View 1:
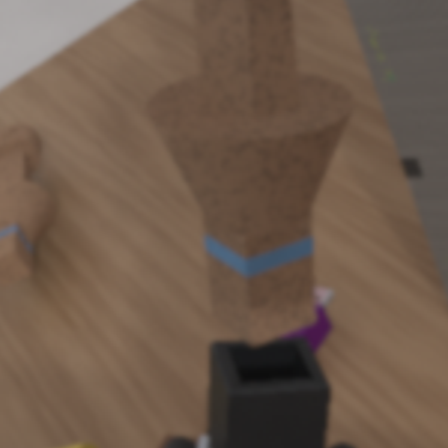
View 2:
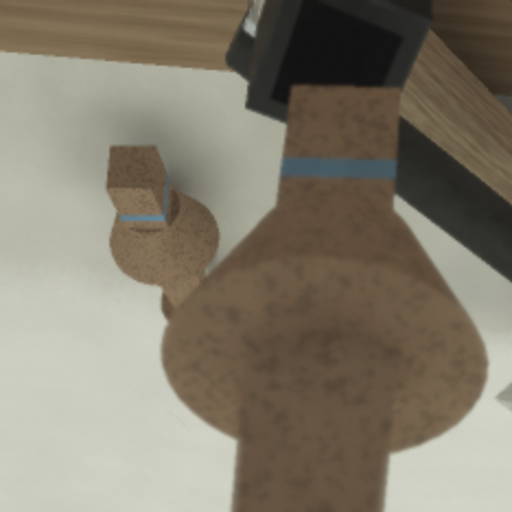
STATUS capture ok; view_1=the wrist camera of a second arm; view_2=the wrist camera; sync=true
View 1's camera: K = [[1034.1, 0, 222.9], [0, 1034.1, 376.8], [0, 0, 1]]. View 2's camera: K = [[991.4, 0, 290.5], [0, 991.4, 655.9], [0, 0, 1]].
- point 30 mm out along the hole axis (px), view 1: [284, 150]
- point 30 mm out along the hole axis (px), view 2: [325, 260]
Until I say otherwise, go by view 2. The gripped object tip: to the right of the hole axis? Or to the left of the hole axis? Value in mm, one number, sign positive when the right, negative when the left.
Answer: 1.3
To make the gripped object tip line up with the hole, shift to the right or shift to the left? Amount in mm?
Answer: 1.3 mm left
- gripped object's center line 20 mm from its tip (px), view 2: [330, 287]
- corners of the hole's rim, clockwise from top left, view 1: [226, 346], [296, 342], [314, 378], [240, 383]
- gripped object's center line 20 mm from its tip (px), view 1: [253, 177]
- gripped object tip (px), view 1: [263, 320]
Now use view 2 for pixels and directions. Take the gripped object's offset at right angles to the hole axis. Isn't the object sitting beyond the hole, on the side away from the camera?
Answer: Yes
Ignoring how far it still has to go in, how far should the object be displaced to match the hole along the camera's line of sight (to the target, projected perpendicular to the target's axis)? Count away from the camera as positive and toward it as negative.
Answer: -2.2 mm
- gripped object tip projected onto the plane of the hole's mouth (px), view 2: [346, 91]
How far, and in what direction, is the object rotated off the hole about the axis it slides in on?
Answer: 20.9 degrees counterclockwise
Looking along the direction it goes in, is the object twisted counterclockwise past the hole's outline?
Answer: Yes.
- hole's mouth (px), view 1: [269, 362]
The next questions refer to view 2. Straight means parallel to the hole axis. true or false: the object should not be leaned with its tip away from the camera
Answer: false
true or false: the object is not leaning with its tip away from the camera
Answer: true
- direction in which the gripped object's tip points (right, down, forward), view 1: [0.08, 0.84, 0.54]
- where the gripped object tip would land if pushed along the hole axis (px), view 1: [260, 369]
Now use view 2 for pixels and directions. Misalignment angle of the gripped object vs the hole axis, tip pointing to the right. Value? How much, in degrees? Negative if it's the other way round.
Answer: 2.2
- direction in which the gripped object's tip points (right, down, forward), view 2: [0.09, -0.89, 0.44]
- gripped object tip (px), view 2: [345, 133]
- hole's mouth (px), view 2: [334, 68]
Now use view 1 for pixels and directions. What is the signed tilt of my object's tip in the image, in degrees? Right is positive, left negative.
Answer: 6.7°
